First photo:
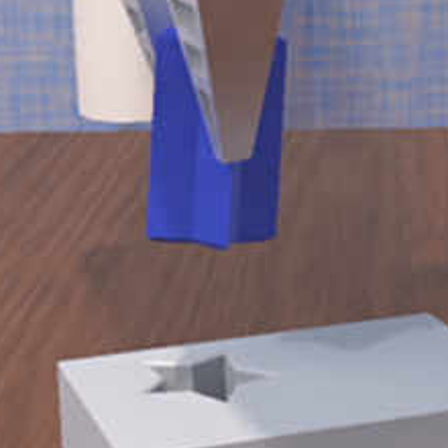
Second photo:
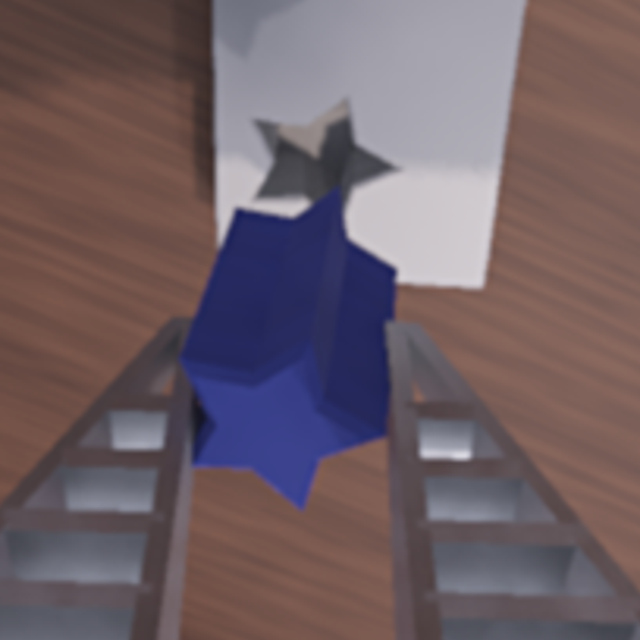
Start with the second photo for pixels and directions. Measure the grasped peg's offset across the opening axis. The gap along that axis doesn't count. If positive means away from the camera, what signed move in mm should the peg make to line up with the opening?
+1.4 mm
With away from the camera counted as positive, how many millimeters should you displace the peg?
1.4 mm
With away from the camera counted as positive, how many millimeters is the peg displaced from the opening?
-1.4 mm
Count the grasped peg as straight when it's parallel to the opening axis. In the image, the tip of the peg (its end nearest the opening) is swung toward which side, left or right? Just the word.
right
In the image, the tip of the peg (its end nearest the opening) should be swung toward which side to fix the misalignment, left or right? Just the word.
left
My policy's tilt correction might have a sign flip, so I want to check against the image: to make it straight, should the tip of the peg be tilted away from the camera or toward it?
The tip should be tilted toward the camera.
